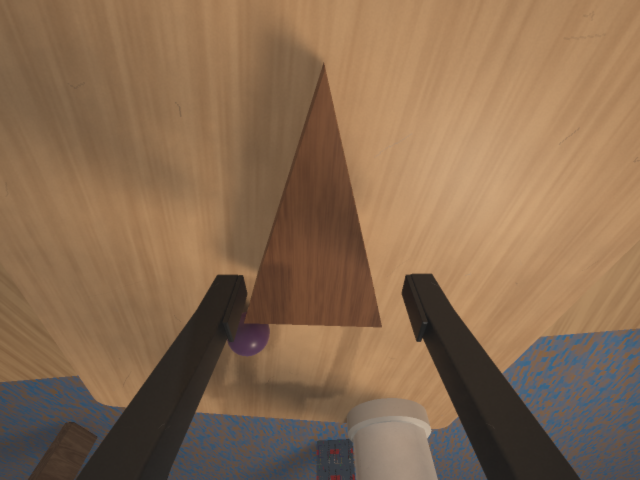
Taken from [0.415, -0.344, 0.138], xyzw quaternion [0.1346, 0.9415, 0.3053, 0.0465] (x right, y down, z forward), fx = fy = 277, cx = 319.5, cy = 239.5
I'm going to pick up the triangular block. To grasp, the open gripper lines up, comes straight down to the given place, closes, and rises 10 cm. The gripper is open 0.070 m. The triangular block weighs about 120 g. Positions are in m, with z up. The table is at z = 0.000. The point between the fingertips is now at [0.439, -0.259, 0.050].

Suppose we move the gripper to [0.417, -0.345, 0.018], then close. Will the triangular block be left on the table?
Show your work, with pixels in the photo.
Open fingertips: [217, 36] and [417, 33]
Their height above the table: 0.018 m
Way in: clear.
Between the pads: nothing. They close 0.003 m to the side of it.
Answer: Yes.
